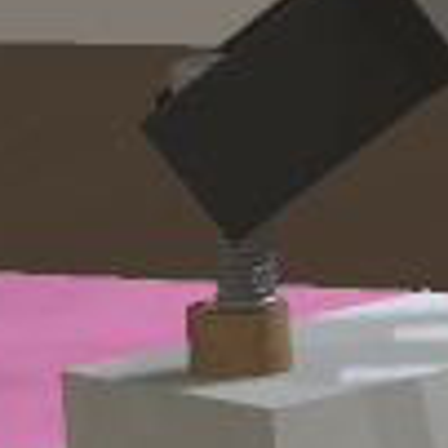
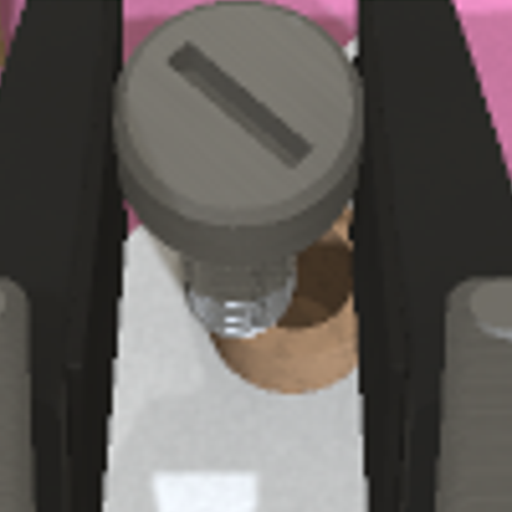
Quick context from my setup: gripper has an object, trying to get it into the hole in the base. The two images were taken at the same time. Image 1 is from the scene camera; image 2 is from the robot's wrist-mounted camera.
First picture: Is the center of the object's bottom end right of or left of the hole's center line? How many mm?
1.3 mm right
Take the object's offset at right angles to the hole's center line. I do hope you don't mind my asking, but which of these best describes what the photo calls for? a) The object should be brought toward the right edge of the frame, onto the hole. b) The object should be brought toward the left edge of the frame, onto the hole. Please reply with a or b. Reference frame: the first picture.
b
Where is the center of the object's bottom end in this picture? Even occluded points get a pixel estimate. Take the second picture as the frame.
[237, 287]
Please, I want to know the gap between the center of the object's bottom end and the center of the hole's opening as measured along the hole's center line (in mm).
1.1
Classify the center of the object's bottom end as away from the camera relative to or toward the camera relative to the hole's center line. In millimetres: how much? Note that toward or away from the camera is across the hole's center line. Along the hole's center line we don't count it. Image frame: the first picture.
4.3 mm toward
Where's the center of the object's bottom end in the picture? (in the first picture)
[247, 302]
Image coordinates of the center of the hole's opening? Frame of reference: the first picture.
[237, 305]
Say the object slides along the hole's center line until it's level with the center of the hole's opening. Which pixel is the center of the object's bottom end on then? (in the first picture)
[247, 311]
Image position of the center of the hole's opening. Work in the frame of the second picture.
[295, 272]
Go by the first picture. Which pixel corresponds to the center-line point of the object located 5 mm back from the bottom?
[244, 262]
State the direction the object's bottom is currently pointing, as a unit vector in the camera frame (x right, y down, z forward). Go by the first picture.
[0.05, 0.98, 0.21]
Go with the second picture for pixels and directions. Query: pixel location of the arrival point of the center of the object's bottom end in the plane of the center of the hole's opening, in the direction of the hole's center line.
[237, 293]
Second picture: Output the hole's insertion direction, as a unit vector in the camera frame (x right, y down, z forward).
[0.09, 0.55, 0.83]
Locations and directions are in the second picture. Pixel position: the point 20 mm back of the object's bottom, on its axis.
[238, 173]
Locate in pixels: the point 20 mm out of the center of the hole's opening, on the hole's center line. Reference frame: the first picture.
[227, 146]
